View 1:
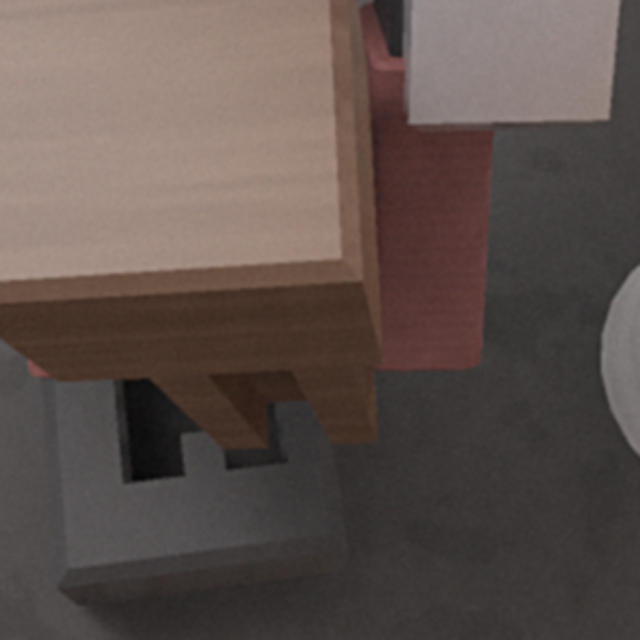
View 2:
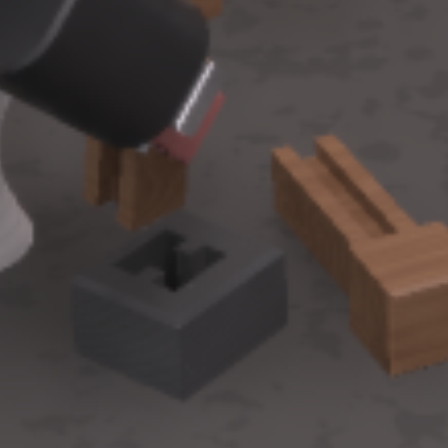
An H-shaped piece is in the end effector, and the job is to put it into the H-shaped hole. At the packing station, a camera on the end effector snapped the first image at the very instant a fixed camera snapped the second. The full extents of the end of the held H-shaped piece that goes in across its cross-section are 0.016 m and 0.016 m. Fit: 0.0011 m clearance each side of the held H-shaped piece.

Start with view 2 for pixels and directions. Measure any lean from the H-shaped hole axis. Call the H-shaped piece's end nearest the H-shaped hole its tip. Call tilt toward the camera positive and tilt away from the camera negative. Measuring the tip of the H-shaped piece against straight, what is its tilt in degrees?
-5°
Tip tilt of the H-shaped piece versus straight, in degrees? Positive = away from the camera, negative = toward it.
+5°
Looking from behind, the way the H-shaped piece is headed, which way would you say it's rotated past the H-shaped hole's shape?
Clockwise.
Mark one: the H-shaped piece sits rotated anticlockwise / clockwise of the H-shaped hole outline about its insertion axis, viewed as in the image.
clockwise
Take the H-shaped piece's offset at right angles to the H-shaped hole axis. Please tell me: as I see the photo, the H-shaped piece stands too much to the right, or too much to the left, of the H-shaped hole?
Too much to the left
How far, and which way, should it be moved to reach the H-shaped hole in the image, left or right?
7.0 mm right
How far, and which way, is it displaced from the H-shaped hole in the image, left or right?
7.0 mm left
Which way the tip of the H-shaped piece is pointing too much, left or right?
It points too much to the left.
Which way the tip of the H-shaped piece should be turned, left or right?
It should be turned to the right.
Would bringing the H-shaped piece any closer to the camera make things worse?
No
